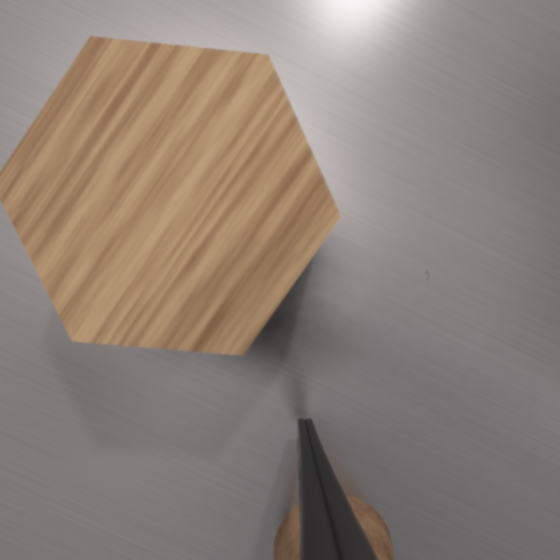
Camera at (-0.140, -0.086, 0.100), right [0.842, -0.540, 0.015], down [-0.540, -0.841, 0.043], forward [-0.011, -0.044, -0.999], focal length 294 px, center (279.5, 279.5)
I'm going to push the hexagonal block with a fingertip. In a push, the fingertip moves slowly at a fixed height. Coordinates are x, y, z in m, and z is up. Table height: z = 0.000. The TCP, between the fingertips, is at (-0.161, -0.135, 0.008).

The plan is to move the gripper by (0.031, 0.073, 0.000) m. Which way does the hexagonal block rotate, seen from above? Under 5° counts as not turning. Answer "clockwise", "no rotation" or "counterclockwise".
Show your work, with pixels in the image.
The push goes from (304, 431) to (262, 187).
In the image, it goes mostly up.
The center of mass is at (189, 213). Projected to the push's height, it's at (197, 217).
The push's line passes right of the center of mass.
Pushing up, right of the center of mass, turns it counterclockwise.
Answer: counterclockwise
